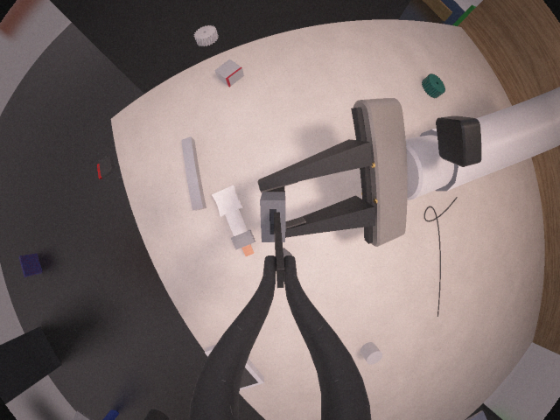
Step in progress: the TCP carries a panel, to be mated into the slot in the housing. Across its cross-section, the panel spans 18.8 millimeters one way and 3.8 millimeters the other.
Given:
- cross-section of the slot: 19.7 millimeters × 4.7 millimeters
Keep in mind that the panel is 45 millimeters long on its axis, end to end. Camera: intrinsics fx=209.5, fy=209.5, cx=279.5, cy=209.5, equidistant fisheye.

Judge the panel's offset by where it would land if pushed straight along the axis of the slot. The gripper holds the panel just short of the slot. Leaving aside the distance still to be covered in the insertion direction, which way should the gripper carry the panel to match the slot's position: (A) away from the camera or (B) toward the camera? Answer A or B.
A
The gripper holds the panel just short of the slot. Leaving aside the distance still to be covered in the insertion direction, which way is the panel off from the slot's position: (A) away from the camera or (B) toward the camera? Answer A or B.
B
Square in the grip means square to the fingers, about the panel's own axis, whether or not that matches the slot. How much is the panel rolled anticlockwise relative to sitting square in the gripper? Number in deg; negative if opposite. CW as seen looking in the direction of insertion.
0
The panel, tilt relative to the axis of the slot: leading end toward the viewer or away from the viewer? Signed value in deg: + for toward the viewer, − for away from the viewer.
17
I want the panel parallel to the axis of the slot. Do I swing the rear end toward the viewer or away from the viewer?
toward
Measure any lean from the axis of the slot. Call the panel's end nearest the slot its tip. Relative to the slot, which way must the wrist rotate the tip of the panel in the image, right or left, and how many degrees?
Right, 4 degrees
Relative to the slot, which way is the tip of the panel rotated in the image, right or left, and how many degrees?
Left, 4 degrees
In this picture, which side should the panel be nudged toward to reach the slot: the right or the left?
It should be nudged toward the left.
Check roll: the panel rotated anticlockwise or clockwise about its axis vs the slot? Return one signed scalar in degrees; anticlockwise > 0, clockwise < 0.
0
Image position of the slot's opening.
(273, 222)
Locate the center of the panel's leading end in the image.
(276, 222)
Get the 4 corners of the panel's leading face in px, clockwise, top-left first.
(273, 211), (279, 211), (279, 232), (274, 232)
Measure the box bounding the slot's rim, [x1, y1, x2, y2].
[269, 209, 276, 234]
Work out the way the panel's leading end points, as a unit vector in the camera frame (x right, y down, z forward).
[-0.06, -0.62, 0.78]
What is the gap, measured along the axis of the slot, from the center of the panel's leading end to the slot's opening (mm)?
4.1
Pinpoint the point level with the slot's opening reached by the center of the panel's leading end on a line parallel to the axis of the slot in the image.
(276, 220)
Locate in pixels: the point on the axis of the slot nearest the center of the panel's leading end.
(272, 224)
